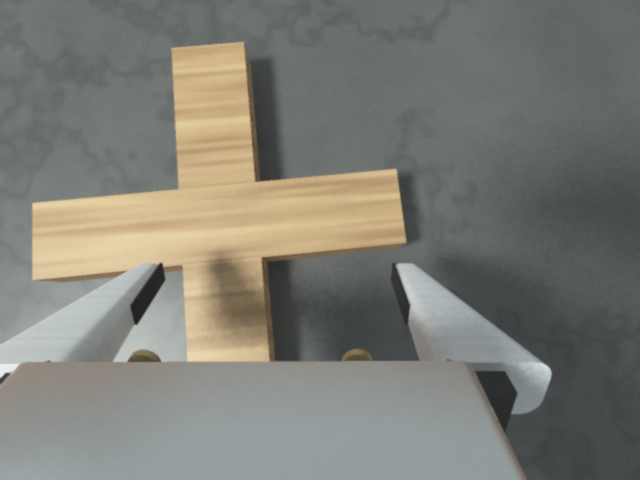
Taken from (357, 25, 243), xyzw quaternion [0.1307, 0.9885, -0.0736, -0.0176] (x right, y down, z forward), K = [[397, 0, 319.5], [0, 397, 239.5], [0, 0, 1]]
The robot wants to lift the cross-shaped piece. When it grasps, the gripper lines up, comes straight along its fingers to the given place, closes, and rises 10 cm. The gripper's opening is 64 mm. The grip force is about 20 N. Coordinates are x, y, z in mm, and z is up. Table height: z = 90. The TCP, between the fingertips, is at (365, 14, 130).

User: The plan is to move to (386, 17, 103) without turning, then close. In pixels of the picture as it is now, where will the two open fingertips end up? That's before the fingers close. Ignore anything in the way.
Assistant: (134, 301) and (320, 301)

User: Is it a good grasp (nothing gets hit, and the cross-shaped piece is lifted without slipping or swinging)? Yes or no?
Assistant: Yes

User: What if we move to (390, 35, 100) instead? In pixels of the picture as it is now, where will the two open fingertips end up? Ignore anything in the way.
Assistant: (137, 355) and (322, 355)

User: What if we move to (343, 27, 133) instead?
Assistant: (246, 296) and (480, 296)

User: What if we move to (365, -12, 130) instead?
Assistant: (146, 185) and (366, 186)

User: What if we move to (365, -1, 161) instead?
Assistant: (94, 190) and (399, 191)
